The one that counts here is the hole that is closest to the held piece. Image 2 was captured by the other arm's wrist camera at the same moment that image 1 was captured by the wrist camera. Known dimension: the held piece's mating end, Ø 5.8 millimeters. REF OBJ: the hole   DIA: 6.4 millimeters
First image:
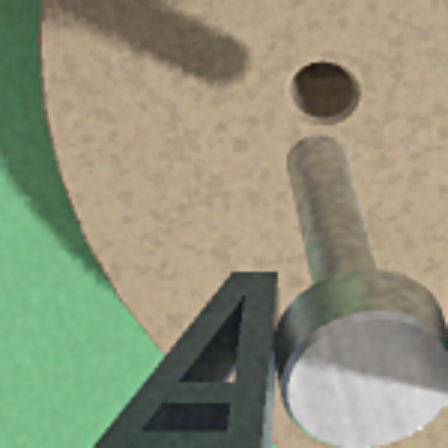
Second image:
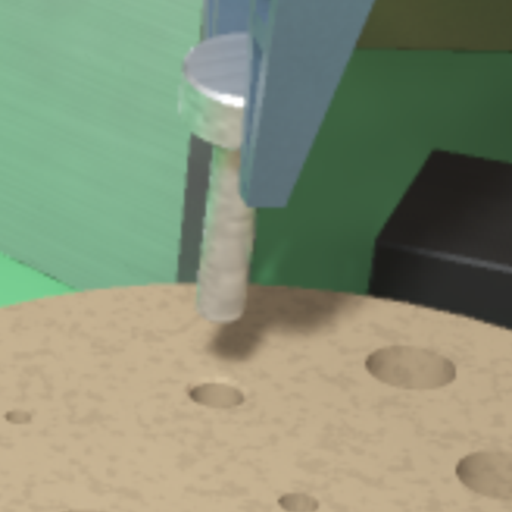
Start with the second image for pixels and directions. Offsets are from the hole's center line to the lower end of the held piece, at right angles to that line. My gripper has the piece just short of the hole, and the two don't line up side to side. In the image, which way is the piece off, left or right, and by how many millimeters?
Left, 0.9 mm

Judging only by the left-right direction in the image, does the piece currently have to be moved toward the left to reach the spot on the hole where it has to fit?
No

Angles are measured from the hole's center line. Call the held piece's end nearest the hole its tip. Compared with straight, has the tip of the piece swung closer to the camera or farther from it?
farther
